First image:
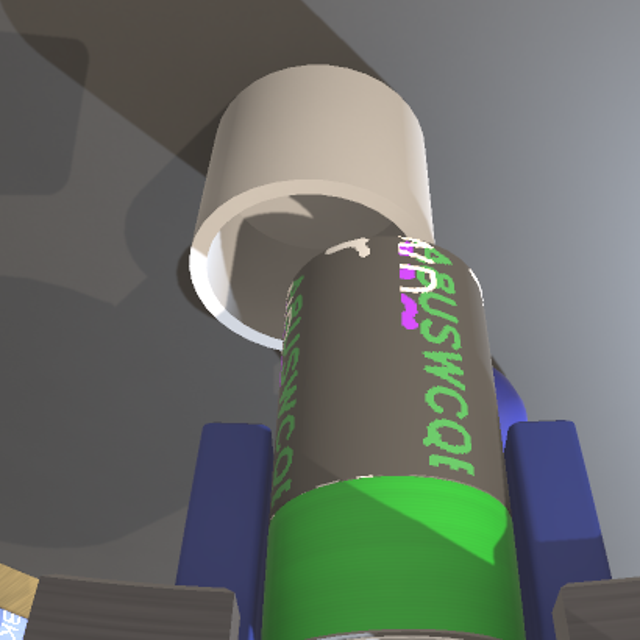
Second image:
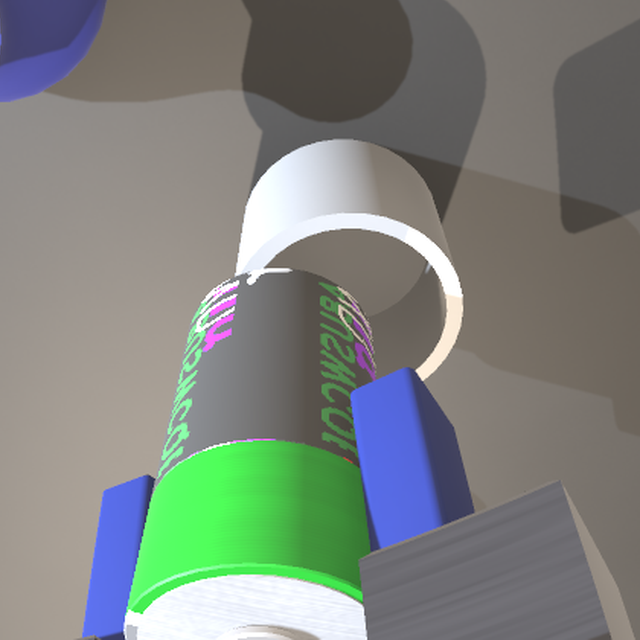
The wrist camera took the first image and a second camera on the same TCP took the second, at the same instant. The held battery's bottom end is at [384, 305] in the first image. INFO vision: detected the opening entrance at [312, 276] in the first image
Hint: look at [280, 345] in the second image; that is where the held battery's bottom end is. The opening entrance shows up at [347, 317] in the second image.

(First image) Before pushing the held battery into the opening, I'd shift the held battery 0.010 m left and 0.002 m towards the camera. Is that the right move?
Yes. It's already straight, so go ahead.
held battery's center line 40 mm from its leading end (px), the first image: [392, 587]
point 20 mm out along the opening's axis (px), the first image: [306, 396]
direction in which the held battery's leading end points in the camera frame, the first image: [0.00, -0.62, 0.78]
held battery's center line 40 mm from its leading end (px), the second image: [266, 570]
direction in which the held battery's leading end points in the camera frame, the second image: [0.07, -0.41, 0.91]
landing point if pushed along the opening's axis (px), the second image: [280, 332]
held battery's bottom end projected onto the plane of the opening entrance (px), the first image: [384, 288]

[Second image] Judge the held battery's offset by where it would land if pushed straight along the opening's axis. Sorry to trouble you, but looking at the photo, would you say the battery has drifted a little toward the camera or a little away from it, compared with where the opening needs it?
away

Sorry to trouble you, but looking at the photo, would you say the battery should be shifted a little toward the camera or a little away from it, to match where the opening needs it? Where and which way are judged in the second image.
toward
